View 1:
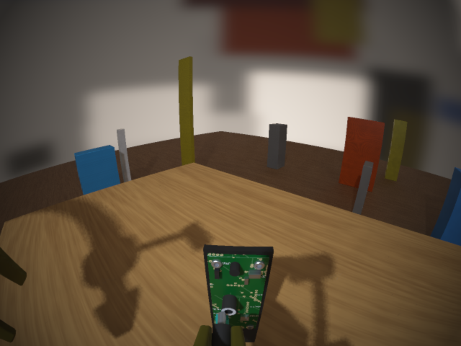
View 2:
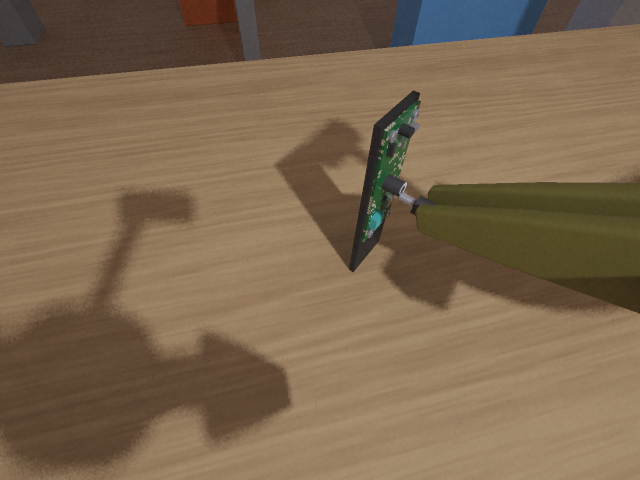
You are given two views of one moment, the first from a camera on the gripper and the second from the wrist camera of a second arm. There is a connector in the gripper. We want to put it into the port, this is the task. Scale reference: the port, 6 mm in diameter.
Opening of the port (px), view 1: (228, 311)
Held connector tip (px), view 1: (222, 312)
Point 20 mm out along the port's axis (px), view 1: (226, 336)
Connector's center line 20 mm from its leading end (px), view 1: (221, 338)
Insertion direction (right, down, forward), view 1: [0.06, -0.34, 0.94]
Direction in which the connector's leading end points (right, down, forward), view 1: [0.00, -0.43, 0.90]
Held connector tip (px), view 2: (399, 195)
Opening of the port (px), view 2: (402, 189)
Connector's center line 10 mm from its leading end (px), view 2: (413, 203)
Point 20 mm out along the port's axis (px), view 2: (432, 204)
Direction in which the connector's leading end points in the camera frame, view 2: [-0.82, -0.51, 0.24]
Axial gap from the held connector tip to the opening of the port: 0.4 mm
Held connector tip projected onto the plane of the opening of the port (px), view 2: (398, 195)
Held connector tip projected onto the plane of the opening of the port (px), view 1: (222, 312)
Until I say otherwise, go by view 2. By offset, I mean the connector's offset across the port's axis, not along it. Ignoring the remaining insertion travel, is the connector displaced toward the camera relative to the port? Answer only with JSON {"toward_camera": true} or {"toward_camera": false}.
{"toward_camera": true}
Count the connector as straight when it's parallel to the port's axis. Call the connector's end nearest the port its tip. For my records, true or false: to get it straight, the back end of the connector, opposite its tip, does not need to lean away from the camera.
True
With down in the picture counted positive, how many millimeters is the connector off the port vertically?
3.9 mm
